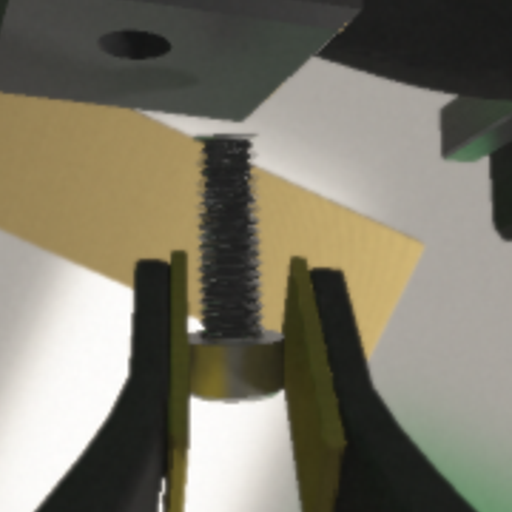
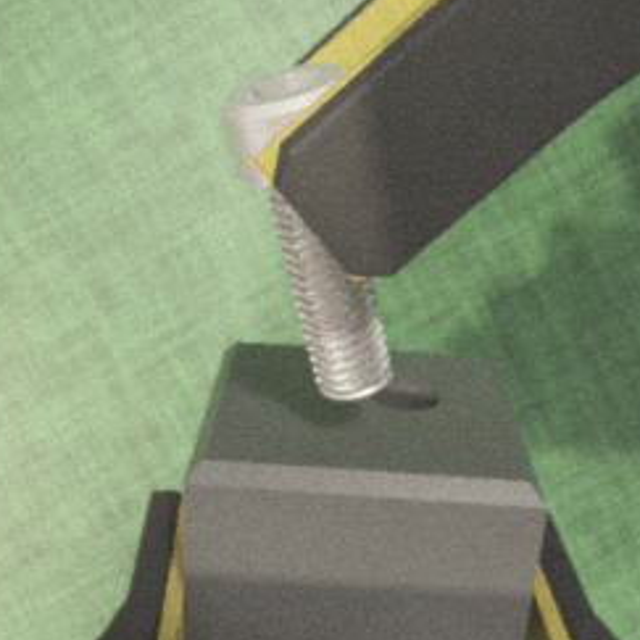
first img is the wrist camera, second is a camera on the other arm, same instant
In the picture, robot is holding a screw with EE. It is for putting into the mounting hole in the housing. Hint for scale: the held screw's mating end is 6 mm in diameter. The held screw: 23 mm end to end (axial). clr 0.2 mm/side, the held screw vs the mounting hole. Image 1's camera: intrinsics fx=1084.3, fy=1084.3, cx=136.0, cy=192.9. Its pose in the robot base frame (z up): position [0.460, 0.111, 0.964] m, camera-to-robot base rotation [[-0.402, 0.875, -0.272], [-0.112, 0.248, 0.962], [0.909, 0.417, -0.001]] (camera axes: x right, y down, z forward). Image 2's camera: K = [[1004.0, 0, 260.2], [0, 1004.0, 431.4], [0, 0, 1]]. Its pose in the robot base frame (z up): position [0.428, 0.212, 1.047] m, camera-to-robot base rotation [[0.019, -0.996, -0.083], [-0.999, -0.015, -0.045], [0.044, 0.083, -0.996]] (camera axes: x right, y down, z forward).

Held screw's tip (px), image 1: (226, 134)
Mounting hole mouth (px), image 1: (134, 45)
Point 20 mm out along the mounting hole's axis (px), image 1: (121, 279)
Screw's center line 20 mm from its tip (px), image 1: (232, 356)
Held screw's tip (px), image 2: (355, 380)
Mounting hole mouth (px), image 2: (404, 395)
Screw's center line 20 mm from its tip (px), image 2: (295, 131)
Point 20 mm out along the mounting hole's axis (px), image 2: (428, 166)
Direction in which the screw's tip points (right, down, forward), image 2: [0.25, 0.81, 0.53]
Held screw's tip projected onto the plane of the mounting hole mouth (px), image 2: (350, 440)
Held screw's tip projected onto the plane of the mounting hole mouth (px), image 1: (227, 79)
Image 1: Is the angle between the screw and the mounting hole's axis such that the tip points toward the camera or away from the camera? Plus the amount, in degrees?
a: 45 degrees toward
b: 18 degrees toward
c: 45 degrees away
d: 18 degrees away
b
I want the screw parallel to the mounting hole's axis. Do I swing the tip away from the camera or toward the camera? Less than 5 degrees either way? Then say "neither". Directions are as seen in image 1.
Away
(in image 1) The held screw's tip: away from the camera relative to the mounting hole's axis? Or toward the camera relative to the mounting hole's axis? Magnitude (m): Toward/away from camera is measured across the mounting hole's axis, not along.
Away, 0.007 m
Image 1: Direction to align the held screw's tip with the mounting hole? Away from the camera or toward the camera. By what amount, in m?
Toward, 0.007 m
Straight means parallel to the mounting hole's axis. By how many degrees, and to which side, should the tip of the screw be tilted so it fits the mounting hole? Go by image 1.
4° to the right
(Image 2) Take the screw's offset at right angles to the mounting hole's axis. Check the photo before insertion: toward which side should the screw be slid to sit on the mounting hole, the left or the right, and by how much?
The right, 4 mm
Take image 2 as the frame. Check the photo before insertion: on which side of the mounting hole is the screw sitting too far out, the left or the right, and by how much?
The left, 4 mm
